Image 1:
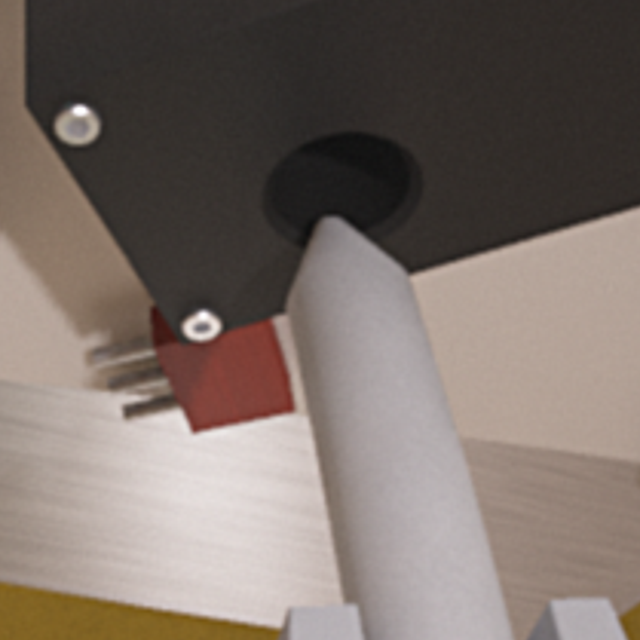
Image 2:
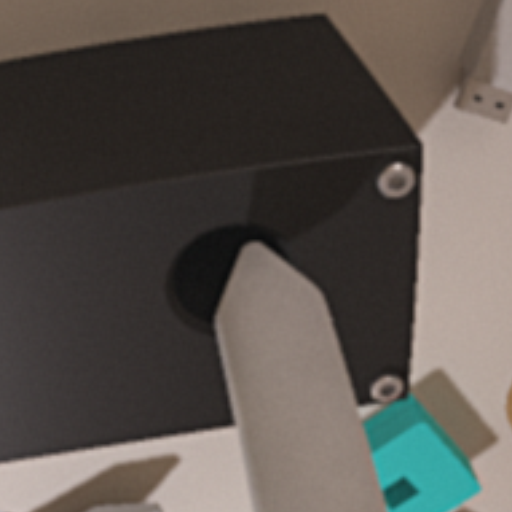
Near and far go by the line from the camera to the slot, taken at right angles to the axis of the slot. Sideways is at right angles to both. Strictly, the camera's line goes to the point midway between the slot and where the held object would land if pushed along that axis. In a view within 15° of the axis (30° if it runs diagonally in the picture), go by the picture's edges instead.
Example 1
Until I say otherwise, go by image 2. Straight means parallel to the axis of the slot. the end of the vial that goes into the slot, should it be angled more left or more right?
left
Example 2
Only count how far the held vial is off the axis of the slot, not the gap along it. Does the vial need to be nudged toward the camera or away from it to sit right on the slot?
Away from it
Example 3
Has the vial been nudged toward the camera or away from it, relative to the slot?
Toward it
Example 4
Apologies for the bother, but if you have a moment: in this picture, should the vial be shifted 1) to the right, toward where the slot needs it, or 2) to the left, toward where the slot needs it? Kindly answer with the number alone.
2
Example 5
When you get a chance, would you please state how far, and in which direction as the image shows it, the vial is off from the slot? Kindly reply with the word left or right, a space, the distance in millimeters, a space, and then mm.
right 5 mm
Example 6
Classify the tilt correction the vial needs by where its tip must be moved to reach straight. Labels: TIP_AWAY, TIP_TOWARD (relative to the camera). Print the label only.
TIP_AWAY
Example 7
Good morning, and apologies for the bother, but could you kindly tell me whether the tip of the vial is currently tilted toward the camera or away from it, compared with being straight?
Toward
